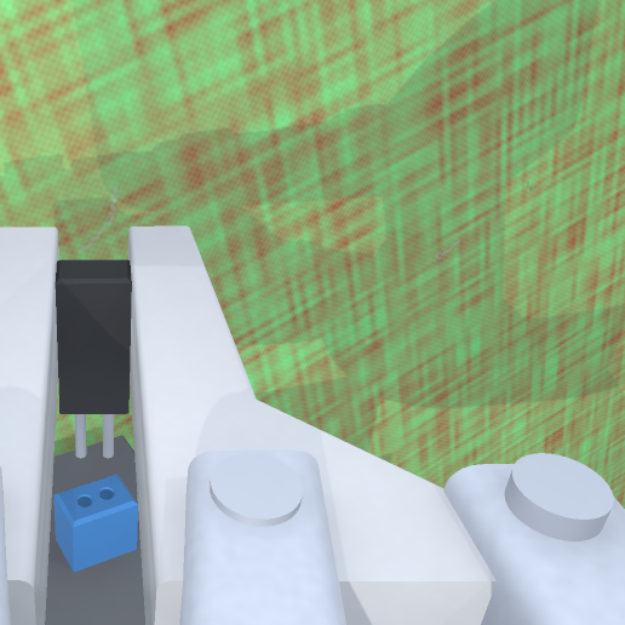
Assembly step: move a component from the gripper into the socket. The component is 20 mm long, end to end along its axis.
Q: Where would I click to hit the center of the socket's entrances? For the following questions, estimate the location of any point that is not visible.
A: x=95, y=497
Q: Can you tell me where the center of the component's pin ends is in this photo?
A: x=94, y=454
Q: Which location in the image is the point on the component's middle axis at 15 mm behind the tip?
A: x=93, y=322
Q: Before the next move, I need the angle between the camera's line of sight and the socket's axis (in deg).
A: 44
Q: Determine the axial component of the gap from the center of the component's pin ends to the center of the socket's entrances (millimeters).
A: 10
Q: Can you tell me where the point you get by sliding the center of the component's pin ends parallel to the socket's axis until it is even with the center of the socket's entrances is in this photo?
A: x=94, y=530
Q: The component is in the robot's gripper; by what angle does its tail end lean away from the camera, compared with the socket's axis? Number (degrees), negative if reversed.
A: 0
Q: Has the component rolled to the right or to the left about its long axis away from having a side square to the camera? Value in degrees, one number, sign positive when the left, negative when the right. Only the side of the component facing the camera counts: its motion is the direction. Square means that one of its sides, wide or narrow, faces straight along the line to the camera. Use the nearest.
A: 0
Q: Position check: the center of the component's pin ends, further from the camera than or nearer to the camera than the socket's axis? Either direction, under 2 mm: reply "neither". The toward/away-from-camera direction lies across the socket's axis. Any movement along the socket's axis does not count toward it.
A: Nearer
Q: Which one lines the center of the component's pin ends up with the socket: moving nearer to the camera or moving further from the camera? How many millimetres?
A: 5 mm further
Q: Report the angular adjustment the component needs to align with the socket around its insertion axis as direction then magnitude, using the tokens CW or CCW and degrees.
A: CCW 25
